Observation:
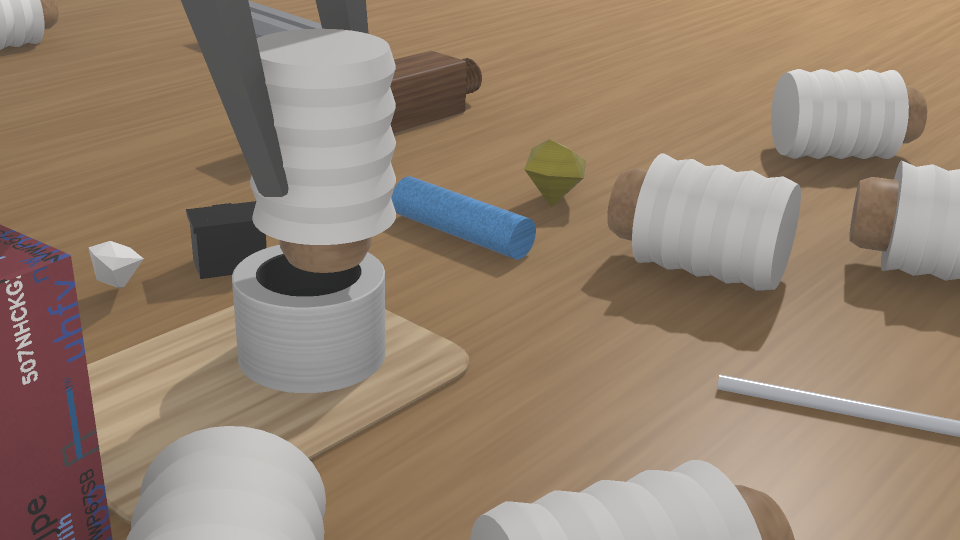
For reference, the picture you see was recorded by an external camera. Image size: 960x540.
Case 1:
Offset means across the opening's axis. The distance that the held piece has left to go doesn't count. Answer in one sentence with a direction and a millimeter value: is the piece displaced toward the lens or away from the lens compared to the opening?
It is displaced 2.5 mm toward the lens.

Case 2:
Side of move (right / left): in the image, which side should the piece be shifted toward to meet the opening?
Left

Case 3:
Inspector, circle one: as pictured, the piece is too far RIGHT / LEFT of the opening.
Right
